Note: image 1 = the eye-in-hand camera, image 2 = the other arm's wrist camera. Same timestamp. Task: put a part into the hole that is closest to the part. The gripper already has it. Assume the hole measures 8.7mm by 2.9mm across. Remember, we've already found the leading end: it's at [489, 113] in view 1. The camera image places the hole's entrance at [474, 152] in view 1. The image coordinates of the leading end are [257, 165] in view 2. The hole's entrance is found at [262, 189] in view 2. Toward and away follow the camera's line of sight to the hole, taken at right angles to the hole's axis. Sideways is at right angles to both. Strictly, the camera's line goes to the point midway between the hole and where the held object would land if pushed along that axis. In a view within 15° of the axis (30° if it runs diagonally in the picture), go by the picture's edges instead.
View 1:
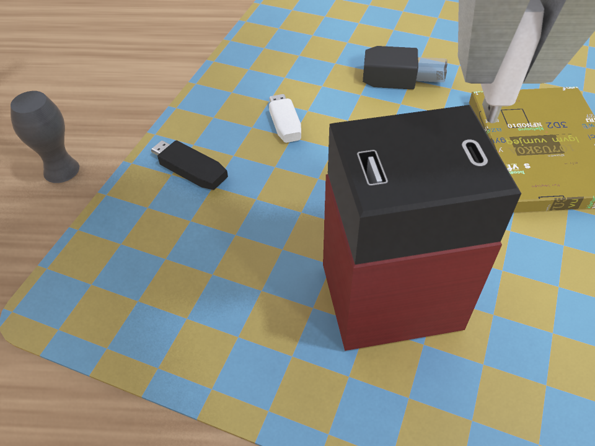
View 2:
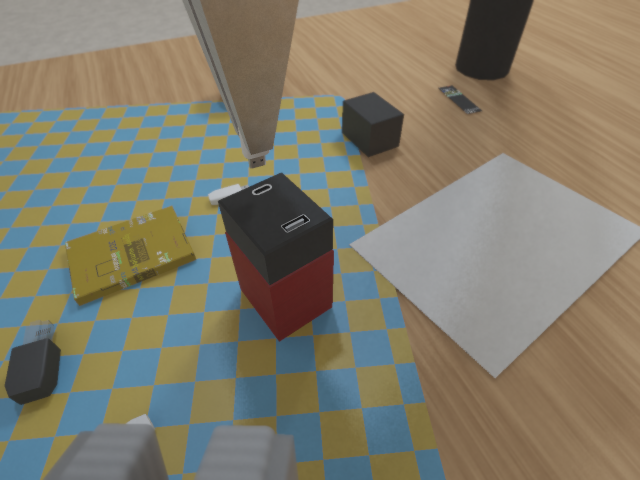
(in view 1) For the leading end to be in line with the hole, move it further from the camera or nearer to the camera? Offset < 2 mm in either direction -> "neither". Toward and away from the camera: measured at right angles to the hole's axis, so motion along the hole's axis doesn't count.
neither
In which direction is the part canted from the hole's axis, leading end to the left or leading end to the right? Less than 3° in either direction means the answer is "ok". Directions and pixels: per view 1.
ok
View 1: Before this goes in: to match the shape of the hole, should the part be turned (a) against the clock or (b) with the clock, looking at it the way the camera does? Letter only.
a
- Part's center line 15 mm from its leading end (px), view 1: [505, 65]
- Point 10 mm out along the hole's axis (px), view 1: [483, 125]
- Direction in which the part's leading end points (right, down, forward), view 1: [0.00, 0.62, 0.79]
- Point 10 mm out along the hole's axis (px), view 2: [259, 173]
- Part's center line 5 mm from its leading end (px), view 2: [256, 156]
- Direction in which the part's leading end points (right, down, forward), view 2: [0.00, 0.69, 0.72]
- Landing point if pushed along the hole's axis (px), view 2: [261, 189]
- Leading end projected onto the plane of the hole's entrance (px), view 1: [476, 152]
